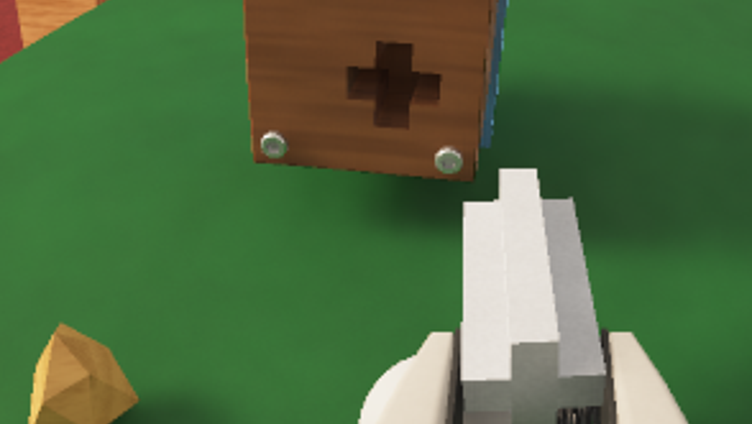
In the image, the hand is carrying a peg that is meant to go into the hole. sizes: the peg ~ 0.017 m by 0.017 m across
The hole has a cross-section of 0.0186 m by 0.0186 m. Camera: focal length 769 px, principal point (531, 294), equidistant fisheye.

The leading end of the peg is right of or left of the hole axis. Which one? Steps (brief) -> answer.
Tip at (518, 214), hole at (392, 86)
Gap along the axis ≈ 34.8 mm
Pushed straight in, it lands at (523, 116)
Its miss has a component of 135.1 px right
Scale that way ≈ 5.14 px/mm
Offset = 135.1 / 5.14 = 26.3 mm
Answer: right

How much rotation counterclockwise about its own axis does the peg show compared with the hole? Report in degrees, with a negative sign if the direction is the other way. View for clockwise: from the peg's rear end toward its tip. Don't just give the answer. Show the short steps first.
Across its tip, its midline runs from (464, 217) to (572, 213)
Matched to the hole, that would run from (464, 211) to (571, 218)
So it's rolled about 7° counterclockwise
Answer: 7

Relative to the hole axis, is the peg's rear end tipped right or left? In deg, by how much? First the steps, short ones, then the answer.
Tip at (518, 214)
30 mm back along its center line: (530, 345)
If it were straight, that would be at (511, 346)
The difference has a component of 17.7 px right
At about 7.78 px/mm, that's 17.7 / 7.78 = 2.3 mm
Its rear end leans asin(2.3 / 30) = 4° that way, so its tip points left
Answer: right, 4 degrees

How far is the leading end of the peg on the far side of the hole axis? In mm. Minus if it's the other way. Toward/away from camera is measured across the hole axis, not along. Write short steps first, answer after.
Tip at (518, 214), hole at (392, 86)
Gap along the axis ≈ 34.8 mm
Pushed straight in, it lands at (523, 116)
Its miss has a component of 1.7 px away from the camera
Scale that way ≈ 4.59 px/mm
Offset = 1.7 / 4.59 = 0.4 mm
Answer: 0.4
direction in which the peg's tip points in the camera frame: [-0.06, -0.64, 0.77]
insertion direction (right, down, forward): [0.02, -0.64, 0.77]
